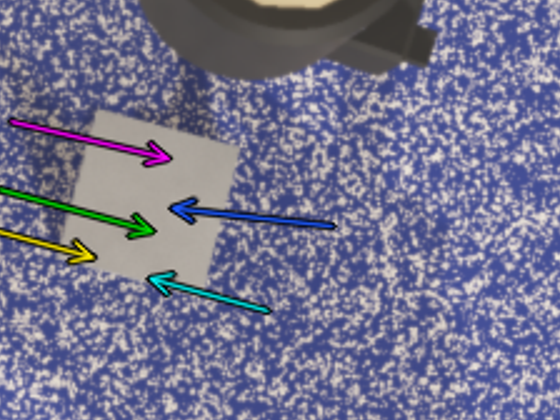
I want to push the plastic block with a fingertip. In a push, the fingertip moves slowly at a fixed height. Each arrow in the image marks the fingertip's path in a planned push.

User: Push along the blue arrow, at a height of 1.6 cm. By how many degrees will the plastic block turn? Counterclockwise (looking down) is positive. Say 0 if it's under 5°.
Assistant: 0

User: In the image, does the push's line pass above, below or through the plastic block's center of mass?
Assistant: Through it

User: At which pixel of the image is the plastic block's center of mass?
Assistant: (143, 205)

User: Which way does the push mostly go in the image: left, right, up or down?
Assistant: left

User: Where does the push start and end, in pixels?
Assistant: From (332, 226) to (173, 208)
